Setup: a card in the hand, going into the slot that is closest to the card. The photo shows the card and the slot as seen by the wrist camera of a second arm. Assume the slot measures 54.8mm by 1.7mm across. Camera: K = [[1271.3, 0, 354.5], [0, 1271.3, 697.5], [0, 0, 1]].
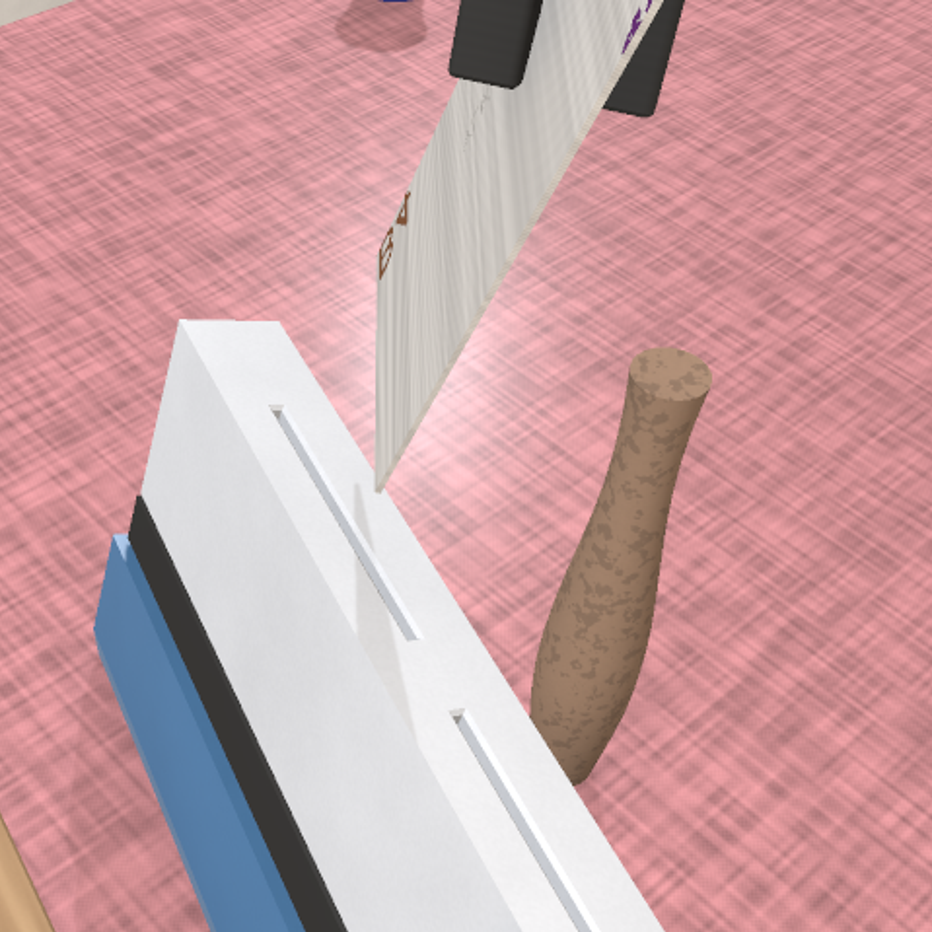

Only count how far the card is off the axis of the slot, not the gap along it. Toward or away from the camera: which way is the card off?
Away from the camera
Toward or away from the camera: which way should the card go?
Toward the camera
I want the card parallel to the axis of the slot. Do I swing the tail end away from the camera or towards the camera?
away
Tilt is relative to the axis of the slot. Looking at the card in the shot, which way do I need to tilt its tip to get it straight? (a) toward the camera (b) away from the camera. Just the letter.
a
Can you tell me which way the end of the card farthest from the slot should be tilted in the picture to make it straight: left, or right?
Left
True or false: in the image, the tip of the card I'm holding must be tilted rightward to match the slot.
True
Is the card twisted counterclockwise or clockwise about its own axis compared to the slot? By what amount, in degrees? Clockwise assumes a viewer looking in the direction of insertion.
22.6 degrees clockwise
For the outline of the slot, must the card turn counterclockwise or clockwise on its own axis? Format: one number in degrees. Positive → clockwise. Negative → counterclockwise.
-22.6
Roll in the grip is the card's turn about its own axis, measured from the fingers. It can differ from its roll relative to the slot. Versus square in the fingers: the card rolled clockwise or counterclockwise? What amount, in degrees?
16.4 degrees counterclockwise
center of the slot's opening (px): (341, 513)
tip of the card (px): (377, 366)
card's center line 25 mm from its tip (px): (443, 238)
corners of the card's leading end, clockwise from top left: (376, 261), (381, 263), (379, 487), (374, 486)
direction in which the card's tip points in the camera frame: [-0.36, 0.52, 0.78]
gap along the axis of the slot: 20 mm
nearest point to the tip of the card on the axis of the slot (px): (378, 413)
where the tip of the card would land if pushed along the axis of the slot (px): (342, 465)
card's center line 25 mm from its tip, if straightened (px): (430, 219)
